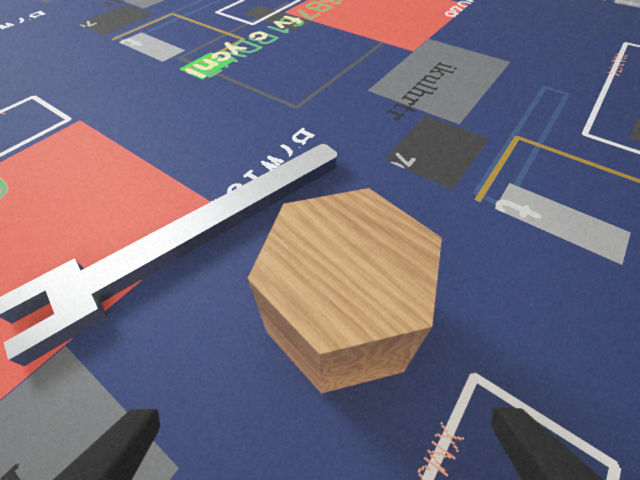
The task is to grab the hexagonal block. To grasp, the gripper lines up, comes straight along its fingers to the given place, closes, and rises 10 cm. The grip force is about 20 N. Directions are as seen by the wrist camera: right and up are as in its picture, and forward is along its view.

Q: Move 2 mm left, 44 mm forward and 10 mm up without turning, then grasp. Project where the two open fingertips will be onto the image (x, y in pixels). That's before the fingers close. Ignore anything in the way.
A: [206, 331] and [427, 330]

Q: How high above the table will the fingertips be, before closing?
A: 12 mm

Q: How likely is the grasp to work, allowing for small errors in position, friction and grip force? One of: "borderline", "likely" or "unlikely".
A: borderline

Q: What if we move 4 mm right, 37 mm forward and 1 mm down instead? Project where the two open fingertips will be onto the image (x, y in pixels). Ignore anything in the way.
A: [219, 366] and [452, 365]

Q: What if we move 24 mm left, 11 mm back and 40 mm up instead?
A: [28, 261] and [406, 258]

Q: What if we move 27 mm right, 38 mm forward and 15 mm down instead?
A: [281, 404] and [513, 403]
